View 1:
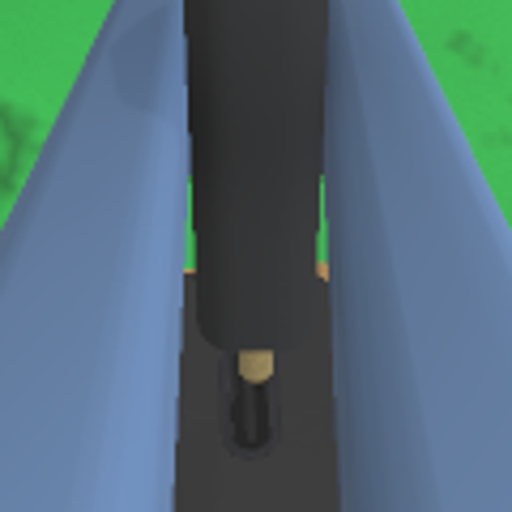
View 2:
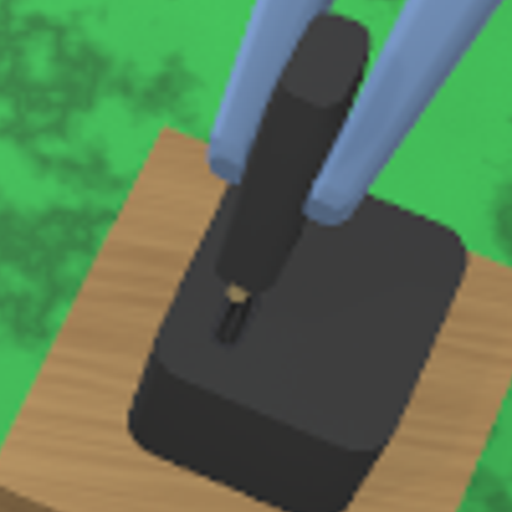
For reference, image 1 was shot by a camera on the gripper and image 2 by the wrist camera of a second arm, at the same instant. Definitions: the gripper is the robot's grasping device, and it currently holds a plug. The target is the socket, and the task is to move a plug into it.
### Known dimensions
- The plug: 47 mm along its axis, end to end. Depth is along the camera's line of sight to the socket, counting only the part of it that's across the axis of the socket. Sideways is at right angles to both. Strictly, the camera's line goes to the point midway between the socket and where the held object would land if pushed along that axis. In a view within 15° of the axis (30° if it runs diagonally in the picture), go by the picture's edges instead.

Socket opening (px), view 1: (249, 398)
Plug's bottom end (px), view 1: (256, 336)
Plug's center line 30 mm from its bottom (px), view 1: (256, 62)
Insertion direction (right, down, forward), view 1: [0.02, 0.60, 0.80]
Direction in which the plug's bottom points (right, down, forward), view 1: [0.00, 0.65, 0.76]
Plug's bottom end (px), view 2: (246, 276)
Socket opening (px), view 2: (235, 317)
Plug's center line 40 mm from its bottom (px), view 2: (313, 94)
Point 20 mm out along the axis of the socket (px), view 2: (271, 232)
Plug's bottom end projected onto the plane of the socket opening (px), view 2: (230, 315)
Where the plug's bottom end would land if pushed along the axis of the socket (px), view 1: (258, 398)
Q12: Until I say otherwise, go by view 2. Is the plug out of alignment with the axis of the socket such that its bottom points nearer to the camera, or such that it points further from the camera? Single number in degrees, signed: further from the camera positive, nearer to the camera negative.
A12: +3.9
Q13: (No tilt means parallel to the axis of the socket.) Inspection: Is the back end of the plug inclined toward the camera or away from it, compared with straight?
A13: The back end is inclined 3.9° toward the camera.
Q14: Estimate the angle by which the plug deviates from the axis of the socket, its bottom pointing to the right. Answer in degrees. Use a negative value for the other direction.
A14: +1.4
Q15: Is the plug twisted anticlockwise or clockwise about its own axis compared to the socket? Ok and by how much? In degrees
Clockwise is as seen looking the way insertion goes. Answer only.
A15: Clockwise, 2.7°
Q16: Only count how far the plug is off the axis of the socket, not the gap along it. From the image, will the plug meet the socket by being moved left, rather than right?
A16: No
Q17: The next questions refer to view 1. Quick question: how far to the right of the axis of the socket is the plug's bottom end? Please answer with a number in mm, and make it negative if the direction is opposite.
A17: +0.7
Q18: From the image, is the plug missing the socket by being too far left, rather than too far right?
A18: No
